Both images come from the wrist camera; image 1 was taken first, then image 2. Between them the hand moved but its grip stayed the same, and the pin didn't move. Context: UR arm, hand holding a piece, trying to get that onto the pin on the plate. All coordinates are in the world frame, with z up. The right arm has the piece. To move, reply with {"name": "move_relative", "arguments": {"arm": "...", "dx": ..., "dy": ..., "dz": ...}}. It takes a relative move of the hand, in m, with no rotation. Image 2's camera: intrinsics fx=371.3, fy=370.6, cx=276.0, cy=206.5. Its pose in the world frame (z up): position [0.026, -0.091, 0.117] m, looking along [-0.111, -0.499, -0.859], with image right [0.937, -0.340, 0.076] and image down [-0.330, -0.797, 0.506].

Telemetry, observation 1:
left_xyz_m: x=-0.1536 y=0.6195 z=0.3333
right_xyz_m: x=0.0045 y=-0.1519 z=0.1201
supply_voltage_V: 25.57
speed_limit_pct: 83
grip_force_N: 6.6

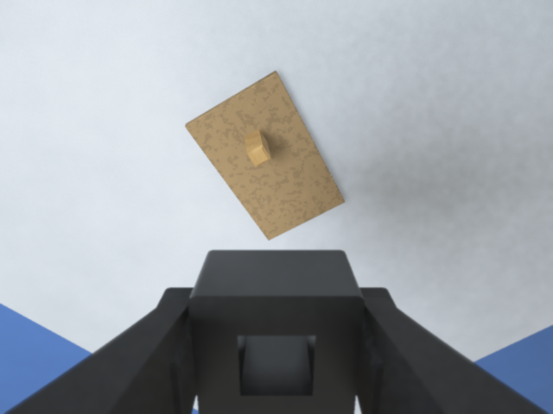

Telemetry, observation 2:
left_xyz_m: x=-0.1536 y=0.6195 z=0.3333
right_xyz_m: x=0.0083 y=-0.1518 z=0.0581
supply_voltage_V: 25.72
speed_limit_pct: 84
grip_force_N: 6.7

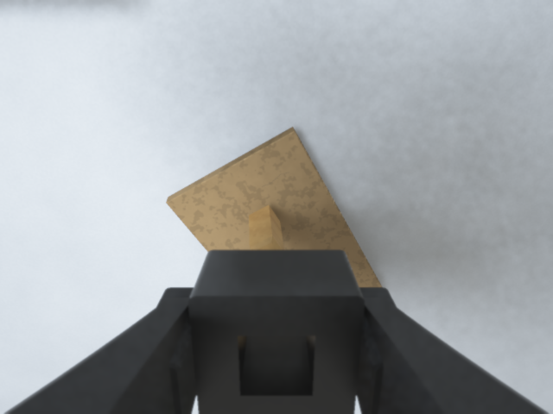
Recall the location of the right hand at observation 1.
x=0.0045 y=-0.1519 z=0.1201
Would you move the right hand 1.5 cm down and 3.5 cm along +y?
{"name": "move_relative", "arguments": {"arm": "right", "dx": 0.0000, "dy": 0.0350, "dz": -0.0150}}
